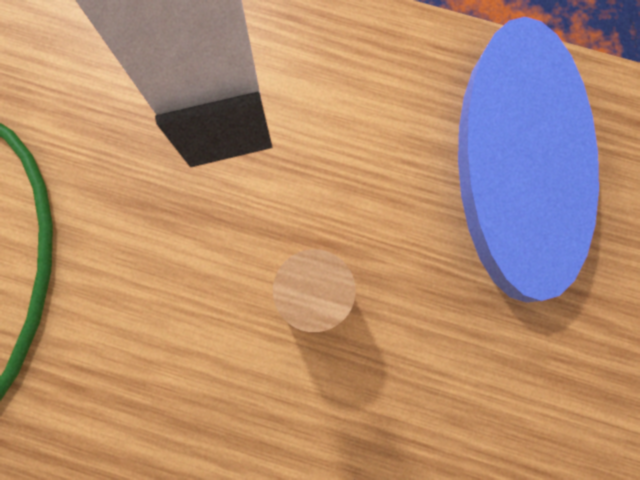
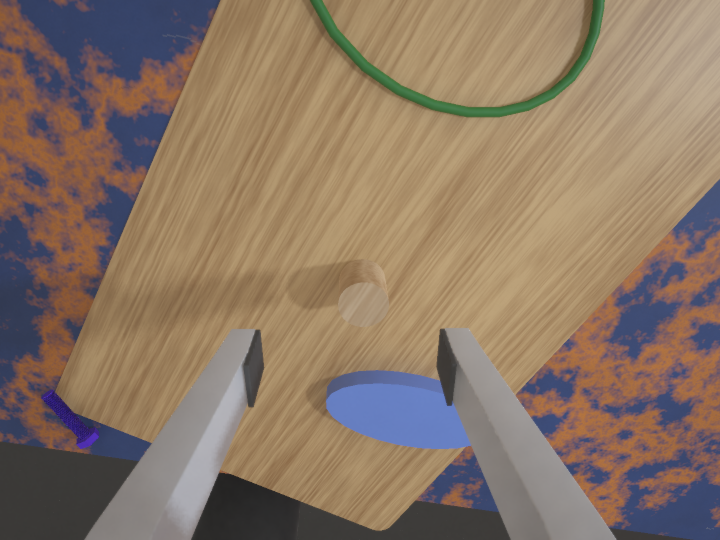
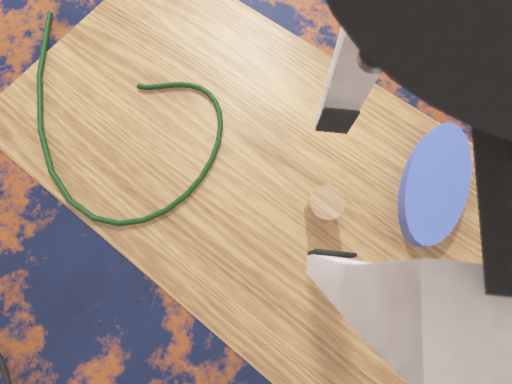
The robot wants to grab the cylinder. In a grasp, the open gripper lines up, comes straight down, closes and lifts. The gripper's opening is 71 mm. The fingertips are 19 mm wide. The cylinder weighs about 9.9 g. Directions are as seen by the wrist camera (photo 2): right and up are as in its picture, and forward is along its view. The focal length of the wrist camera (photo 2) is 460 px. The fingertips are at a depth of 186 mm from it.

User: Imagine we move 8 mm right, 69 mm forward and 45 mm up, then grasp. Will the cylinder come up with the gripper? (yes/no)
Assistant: no
